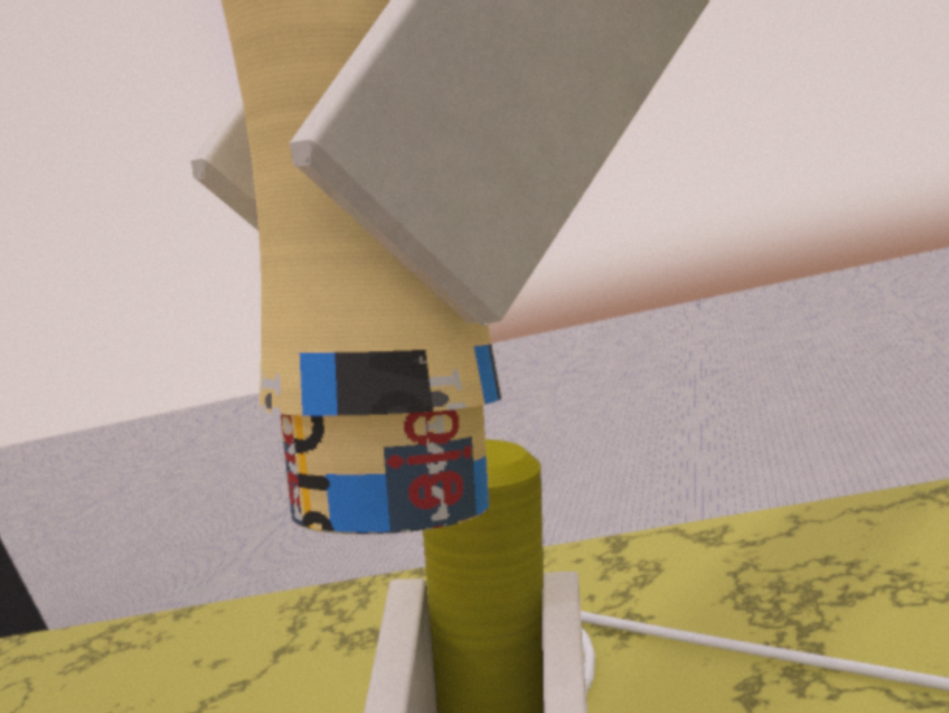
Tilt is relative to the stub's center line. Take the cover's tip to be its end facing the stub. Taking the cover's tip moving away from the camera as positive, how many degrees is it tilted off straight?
-9.4°

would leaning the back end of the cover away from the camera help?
no

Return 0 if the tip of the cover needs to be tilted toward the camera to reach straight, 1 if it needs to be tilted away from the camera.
1

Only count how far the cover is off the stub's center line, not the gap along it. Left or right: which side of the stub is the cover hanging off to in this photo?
left

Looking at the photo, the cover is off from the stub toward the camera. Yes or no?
Yes
